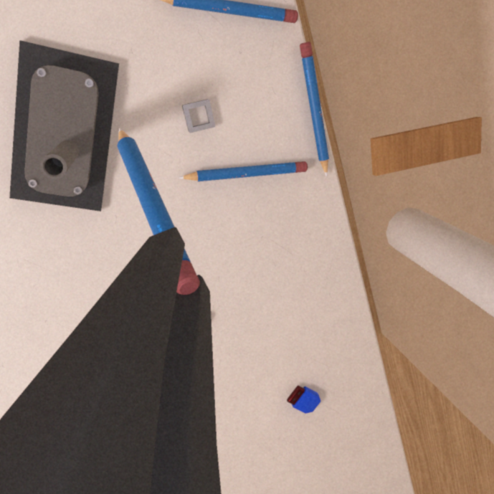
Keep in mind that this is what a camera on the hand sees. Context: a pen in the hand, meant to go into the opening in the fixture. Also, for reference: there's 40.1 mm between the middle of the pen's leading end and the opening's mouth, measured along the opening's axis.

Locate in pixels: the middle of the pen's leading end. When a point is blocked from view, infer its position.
(119, 128)
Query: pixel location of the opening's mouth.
(53, 166)
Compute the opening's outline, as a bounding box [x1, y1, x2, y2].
[44, 157, 63, 175]
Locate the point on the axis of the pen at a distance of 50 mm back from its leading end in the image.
(149, 197)
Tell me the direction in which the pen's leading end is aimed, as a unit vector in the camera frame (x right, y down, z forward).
[-0.40, -0.68, 0.61]
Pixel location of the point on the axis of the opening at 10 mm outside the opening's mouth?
(50, 170)
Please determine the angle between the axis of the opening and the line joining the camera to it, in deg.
12.4 degrees
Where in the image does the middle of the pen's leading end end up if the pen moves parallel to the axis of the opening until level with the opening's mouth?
(121, 122)
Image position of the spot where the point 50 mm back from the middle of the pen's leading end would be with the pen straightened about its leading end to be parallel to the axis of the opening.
(117, 141)
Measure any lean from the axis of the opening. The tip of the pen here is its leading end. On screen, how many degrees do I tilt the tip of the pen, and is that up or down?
25.7°, down
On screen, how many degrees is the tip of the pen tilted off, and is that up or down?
25.7°, up
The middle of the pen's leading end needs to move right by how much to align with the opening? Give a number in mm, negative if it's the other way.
-35.9
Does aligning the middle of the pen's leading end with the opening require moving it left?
Yes
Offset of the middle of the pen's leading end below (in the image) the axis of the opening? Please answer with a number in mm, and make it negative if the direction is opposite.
-21.8
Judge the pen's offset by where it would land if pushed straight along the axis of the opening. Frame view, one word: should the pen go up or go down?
down
